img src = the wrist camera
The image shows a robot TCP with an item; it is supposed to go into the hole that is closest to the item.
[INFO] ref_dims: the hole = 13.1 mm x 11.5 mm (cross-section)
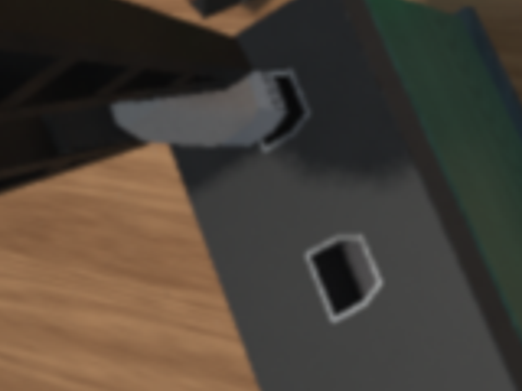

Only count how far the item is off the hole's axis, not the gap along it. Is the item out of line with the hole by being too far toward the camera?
No
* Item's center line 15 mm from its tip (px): (207, 99)
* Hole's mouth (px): (276, 106)
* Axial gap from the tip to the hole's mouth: 0.002 m
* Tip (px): (259, 106)
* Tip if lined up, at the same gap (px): (270, 106)
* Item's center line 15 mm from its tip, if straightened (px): (213, 102)
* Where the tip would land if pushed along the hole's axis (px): (265, 106)

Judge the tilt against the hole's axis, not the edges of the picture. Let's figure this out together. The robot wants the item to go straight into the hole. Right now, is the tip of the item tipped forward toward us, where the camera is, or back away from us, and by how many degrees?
Forward toward us, 5.3 degrees.

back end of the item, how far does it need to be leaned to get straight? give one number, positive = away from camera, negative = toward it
-5.3°
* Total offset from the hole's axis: 0.003 m
